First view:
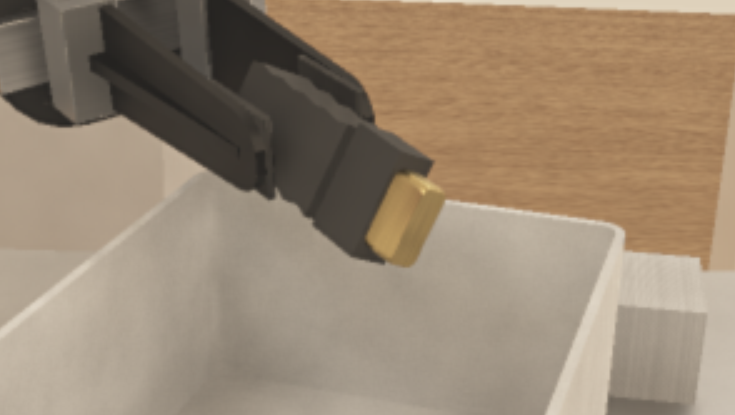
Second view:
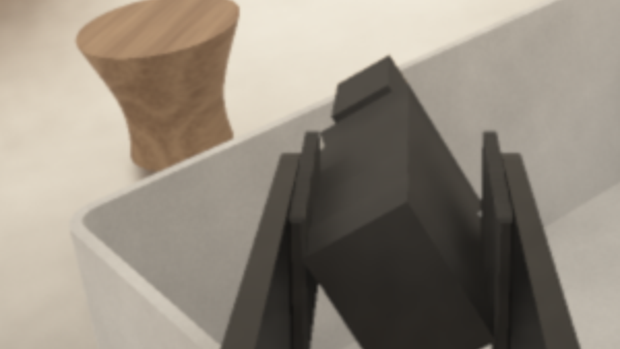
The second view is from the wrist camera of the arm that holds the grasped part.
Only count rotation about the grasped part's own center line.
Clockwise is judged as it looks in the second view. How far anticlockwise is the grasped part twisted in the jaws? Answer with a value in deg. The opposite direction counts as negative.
31
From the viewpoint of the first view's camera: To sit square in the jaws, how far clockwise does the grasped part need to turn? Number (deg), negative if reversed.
-31
